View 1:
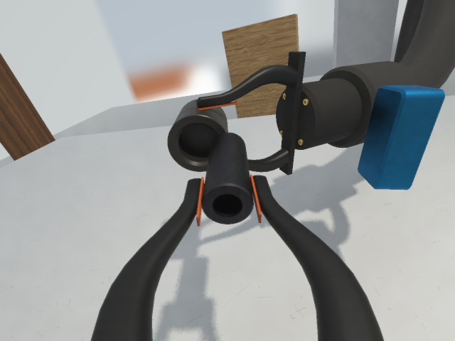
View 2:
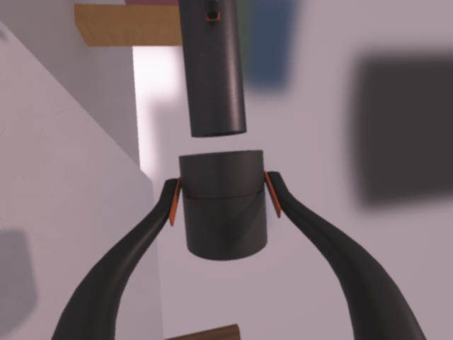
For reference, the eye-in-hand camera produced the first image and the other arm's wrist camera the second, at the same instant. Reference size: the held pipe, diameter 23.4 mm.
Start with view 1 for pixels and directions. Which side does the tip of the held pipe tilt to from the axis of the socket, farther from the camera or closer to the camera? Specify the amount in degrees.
1° closer

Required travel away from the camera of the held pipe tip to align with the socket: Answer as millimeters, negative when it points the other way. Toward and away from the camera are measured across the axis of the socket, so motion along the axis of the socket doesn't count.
2.6

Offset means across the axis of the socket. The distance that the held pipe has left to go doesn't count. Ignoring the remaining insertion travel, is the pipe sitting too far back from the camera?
No.

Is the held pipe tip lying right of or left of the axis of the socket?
right

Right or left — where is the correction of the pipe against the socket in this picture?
Left

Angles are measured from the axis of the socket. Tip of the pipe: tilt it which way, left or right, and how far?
2° to the left
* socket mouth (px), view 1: (198, 145)
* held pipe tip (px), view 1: (228, 148)
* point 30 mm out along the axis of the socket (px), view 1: (194, 166)
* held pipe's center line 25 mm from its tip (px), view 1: (227, 167)
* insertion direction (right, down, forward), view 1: [-0.02, -0.50, 0.86]
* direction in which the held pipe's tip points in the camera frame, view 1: [0.01, -0.52, 0.86]
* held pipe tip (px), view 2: (219, 134)
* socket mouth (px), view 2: (220, 152)
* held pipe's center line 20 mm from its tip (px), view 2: (214, 85)
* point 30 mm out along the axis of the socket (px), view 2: (216, 92)
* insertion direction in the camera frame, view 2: [0.07, 0.99, 0.11]
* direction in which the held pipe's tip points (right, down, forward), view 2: [0.09, 0.99, 0.08]
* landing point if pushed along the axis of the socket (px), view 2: (220, 154)
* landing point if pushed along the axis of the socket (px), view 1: (227, 144)
